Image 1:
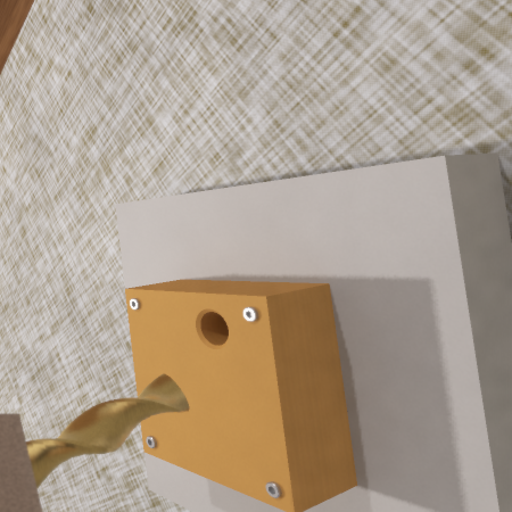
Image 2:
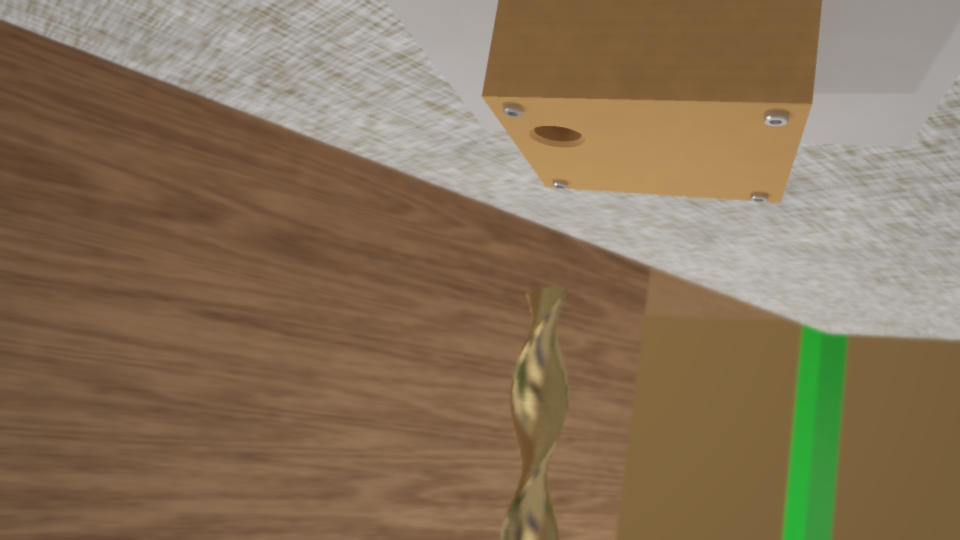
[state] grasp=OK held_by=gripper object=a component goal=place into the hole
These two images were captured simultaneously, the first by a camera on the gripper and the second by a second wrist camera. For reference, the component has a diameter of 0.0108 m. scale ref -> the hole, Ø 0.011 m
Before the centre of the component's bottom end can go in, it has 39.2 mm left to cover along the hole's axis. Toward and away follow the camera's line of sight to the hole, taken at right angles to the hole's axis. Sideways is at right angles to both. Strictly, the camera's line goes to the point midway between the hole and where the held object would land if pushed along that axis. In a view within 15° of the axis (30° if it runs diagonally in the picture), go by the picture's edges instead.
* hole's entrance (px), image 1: [211, 329]
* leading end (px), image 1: [175, 392]
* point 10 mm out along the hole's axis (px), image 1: [189, 334]
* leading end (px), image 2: [546, 292]
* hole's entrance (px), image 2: [557, 137]
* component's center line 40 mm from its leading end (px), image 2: [531, 512]
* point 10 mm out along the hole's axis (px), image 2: [550, 178]
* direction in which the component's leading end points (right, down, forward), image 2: [0.09, -0.96, 0.27]
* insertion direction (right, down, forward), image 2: [0.16, -0.97, 0.16]
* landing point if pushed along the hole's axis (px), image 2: [575, 99]
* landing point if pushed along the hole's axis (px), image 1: [273, 364]

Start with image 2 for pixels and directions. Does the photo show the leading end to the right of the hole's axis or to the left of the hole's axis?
right

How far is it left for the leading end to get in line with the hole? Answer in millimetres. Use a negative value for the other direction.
2.7

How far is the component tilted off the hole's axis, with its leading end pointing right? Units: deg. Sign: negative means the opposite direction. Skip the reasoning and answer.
-5

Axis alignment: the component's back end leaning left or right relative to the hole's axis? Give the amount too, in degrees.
right, 5°

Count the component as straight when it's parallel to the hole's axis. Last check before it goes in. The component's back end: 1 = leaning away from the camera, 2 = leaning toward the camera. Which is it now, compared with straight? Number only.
2

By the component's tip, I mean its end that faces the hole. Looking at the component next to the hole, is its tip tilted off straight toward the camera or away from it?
Its tip is tilted off away from the camera.

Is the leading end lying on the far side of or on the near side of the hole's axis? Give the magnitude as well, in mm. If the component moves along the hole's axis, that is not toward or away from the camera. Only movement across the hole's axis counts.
near side, 21.9 mm
